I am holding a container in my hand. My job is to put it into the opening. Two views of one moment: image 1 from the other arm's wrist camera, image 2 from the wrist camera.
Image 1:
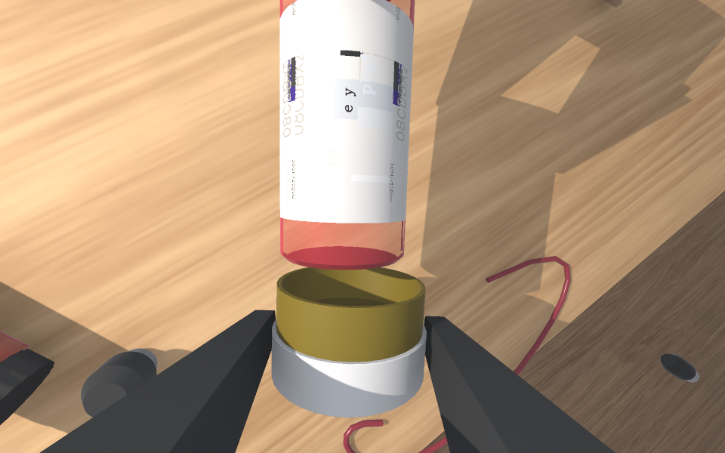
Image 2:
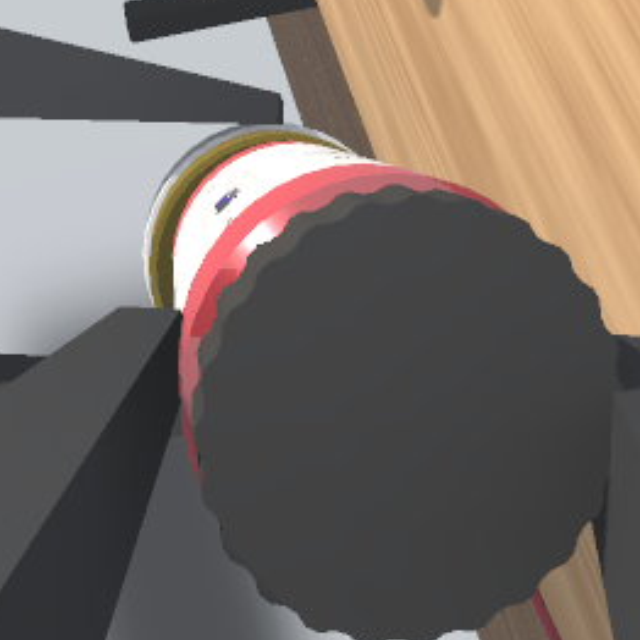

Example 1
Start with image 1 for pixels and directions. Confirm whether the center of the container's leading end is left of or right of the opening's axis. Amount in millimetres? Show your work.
Leading end at (342, 255), opening at (351, 281)
Gap along the axis ≈ 10.1 mm
Pushed straight in, it lands at (341, 281)
Its miss has a component of 10.2 px left
Scale that way ≈ 2.52 px/mm
Offset = 10.2 / 2.52 = 4.0 mm
Answer: 4.0 mm left
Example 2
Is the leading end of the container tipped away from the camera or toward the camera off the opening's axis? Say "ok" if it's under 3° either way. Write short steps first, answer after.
If it were straight, the container would be seen about 78° from end-on
It's seen about 78° from end-on
Its rear end leans 78 - 78 = 0°
Answer: ok
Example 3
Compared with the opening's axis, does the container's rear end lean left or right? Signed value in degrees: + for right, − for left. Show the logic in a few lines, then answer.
Leading end at (342, 255)
50 mm back along its center line: (345, 124)
If it were straight, that would be at (347, 124)
The difference has a component of 2.4 px left
At about 2.67 px/mm, that's 2.4 / 2.67 = 0.9 mm
Its rear end leans asin(0.9 / 50) = 1° that way, so its leading end points right
Answer: -1
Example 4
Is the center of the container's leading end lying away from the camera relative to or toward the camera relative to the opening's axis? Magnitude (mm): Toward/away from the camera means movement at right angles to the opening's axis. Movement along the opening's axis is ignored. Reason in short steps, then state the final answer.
Image 1: leading end at (342, 255), opening at (351, 281)
Image 2: leading end at (286, 251), opening at (282, 262)
Let g be the gap along the axis, d the offset away from image 1's camera, and s the offset to the right in image 1
s ≈ -4.0 mm
In image 1 it looks 9.6 mm out along the axis: 0.96 g + 0.28 d = 9.6
In image 2 it looks 2.0 mm across the axis (right is positive): 0.82 d - 0.57 s = 2.0
Solving: g = 10.1 mm, d = -0.3 mm
Answer: 0.3 mm toward
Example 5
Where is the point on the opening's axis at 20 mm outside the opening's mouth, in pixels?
(354, 231)
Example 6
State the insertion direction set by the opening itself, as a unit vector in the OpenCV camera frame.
[-0.05, 0.99, 0.10]
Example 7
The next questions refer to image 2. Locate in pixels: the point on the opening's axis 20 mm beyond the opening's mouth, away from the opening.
(293, 279)
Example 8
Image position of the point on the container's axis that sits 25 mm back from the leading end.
(302, 271)
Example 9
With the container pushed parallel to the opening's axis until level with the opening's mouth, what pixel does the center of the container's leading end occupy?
(280, 244)
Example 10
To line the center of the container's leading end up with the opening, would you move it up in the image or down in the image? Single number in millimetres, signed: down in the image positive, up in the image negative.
4.0
